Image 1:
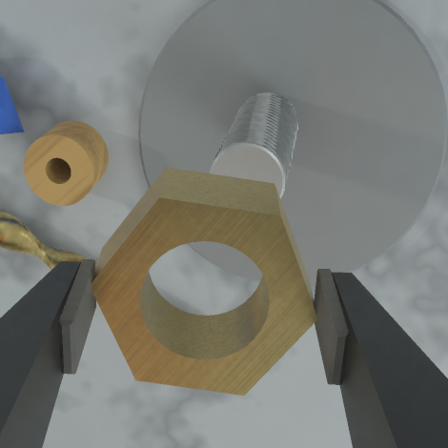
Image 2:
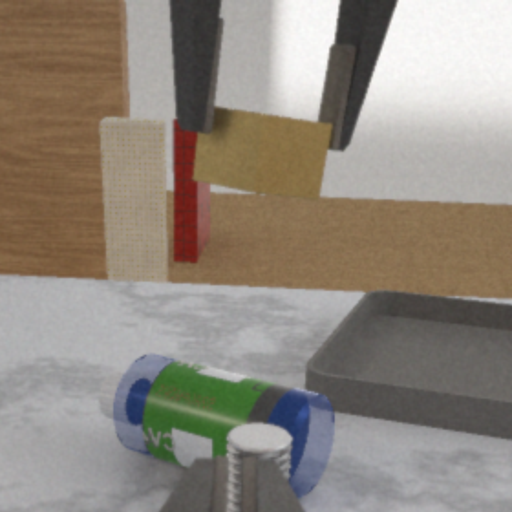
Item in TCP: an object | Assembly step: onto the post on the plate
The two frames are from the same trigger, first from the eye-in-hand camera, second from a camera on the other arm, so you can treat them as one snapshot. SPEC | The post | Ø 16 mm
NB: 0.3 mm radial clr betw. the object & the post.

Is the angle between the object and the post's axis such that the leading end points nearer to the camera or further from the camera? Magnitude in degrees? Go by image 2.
4° nearer
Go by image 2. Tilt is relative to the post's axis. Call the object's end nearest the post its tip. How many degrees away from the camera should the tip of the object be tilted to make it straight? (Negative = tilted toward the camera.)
4°
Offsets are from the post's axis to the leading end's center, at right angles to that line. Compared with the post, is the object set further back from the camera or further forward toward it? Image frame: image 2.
Further back
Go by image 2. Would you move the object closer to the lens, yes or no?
Yes
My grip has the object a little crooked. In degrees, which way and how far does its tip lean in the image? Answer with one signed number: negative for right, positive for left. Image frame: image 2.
6°
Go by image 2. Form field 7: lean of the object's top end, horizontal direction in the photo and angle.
Right, 6°
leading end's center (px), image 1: (206, 262)
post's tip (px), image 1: (246, 182)
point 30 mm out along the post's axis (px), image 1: (227, 233)
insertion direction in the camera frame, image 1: [0.16, -0.48, 0.86]
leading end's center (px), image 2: (258, 187)
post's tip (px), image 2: (259, 435)
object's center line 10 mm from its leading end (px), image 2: (266, 134)
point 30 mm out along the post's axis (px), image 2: (265, 310)
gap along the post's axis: 54 mm
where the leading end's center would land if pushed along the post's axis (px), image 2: (248, 429)
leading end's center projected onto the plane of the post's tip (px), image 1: (246, 159)
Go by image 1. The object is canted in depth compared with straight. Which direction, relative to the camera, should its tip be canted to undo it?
Toward the camera
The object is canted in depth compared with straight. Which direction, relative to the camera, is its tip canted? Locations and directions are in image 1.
Away from the camera
